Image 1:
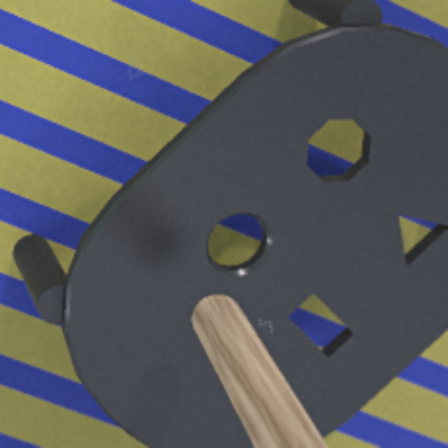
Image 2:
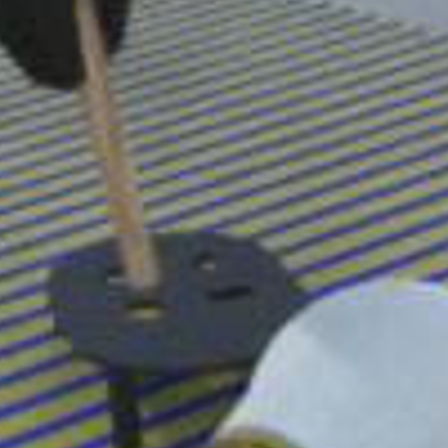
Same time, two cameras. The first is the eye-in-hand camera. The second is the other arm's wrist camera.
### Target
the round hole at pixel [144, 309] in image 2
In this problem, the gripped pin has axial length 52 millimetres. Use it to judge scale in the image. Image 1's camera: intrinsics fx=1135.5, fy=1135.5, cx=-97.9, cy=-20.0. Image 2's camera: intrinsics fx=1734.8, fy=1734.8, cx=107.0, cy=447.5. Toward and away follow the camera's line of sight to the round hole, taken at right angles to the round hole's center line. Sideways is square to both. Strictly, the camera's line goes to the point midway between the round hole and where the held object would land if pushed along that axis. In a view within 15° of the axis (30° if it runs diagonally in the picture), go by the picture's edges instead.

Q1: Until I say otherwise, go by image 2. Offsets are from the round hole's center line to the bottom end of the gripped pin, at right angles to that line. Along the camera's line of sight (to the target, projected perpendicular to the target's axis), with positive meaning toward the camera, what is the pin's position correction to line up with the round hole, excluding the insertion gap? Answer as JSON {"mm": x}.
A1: {"mm": -7.2}
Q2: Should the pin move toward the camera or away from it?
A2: away
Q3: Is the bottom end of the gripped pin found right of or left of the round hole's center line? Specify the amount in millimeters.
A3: Right, 0.4 mm
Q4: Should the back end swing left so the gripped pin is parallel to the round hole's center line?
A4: No
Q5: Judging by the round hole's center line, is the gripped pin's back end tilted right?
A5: No
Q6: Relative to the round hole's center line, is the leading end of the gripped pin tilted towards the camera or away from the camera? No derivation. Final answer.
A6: Away
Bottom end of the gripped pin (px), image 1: [217, 318]
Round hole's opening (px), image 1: [239, 244]
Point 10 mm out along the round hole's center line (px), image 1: [277, 286]
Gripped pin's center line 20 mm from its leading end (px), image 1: [271, 413]
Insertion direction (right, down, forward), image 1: [-0.12, -0.22, 0.97]
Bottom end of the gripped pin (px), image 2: [144, 280]
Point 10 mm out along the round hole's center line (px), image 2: [140, 256]
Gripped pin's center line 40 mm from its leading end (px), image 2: [87, 60]
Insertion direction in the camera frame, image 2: [0.08, 0.87, 0.49]
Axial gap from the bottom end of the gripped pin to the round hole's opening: 8.7 mm
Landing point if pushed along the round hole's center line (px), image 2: [148, 326]
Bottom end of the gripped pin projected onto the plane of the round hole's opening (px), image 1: [188, 280]
